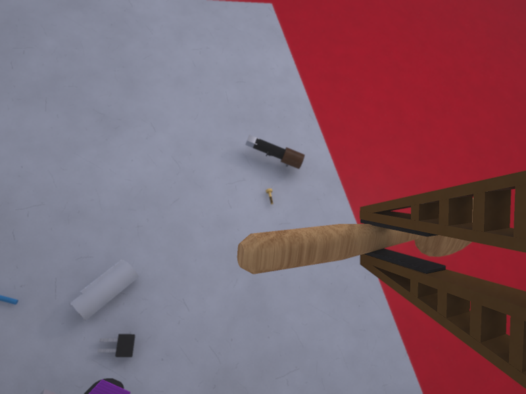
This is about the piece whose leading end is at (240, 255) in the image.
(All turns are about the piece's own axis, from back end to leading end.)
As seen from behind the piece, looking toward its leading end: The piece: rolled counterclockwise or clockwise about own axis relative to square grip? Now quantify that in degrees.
15.0° counterclockwise
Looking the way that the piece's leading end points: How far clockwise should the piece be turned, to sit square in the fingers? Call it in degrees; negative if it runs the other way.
15.0
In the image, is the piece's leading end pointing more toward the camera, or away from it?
toward
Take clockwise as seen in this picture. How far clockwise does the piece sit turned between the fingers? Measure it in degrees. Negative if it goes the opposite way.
15.0
